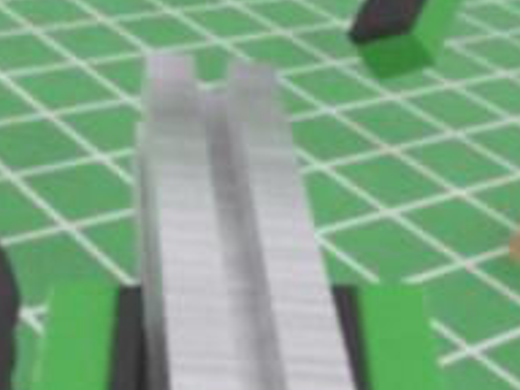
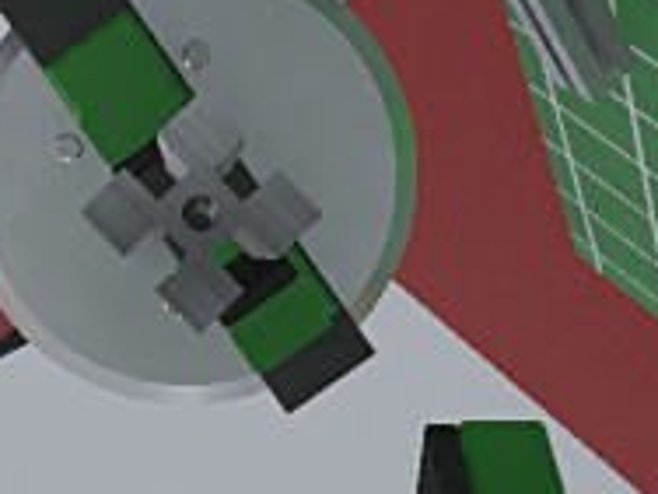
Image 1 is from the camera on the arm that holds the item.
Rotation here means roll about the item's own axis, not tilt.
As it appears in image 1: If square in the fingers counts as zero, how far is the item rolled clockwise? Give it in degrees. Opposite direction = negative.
+9
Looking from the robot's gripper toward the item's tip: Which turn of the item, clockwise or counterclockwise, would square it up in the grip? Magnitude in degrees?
counterclockwise, 9°
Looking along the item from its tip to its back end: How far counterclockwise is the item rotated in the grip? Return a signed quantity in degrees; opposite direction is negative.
+9
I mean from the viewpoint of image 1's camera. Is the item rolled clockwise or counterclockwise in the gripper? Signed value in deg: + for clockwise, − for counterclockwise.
+9
